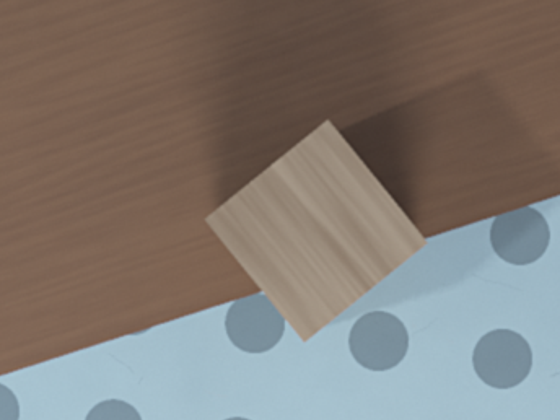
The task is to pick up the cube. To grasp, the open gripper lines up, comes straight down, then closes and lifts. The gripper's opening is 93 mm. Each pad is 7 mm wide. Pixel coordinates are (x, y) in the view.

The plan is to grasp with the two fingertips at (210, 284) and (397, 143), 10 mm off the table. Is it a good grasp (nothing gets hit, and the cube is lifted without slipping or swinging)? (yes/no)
yes
